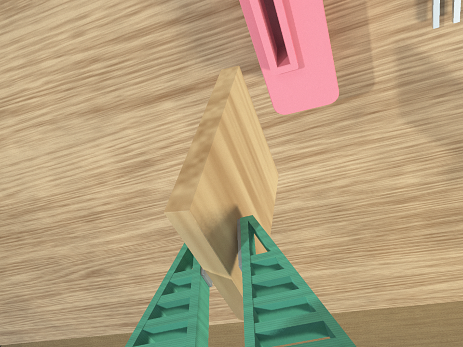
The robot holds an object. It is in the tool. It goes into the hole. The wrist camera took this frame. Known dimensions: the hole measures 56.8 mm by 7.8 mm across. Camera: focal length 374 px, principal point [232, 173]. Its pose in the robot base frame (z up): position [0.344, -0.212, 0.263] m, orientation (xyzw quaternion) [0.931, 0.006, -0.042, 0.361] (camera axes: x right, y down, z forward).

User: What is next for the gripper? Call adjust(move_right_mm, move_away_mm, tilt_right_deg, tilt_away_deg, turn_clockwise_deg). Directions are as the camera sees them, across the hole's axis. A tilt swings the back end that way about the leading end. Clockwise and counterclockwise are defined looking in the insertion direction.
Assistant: adjust(6.0, -12.6, 6, -3, 0)
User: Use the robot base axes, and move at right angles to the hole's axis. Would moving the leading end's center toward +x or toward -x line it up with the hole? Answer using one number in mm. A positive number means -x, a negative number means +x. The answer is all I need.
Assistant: -6.1
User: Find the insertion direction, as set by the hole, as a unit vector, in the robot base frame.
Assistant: [0.00, 0.00, -1.00]
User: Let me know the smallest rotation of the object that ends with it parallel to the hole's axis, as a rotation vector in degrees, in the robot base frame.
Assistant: [-3, 6, 0]
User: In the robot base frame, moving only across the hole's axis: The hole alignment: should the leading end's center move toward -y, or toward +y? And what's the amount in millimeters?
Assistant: 12.6 mm +y
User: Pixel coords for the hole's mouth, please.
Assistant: [271, 20]
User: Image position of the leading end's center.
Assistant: [253, 127]
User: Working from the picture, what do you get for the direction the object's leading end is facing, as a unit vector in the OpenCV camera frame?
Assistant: [0.18, -0.70, 0.69]
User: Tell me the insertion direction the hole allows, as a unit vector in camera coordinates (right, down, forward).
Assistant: [0.08, -0.67, 0.74]
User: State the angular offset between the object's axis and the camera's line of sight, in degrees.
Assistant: 39
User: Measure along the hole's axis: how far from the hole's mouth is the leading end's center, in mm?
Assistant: 84.3 mm
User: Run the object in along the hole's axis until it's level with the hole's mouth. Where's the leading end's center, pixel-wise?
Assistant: [259, 42]
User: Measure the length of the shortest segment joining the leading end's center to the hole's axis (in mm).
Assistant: 14.0
